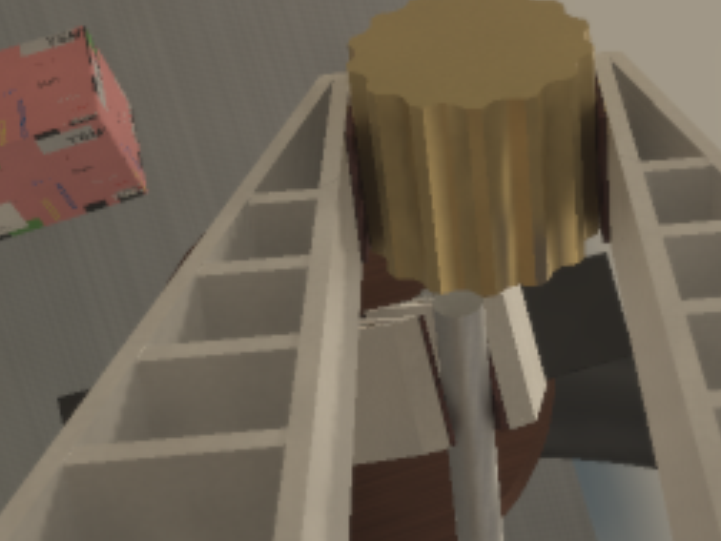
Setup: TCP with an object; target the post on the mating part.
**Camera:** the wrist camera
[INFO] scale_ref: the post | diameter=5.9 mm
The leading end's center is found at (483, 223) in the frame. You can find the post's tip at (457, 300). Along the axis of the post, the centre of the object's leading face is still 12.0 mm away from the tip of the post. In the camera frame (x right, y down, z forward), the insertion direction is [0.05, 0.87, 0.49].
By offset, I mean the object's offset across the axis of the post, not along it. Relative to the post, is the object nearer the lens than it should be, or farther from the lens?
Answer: Nearer
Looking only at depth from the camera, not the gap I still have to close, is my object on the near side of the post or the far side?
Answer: It's on the near side.
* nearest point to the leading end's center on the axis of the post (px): (449, 215)
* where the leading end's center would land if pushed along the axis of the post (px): (490, 309)
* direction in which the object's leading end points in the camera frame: [0.05, 0.87, 0.49]
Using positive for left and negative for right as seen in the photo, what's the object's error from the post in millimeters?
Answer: -3.7 mm
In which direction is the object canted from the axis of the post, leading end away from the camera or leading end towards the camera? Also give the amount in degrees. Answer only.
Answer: 0°
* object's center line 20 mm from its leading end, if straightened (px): (471, 65)
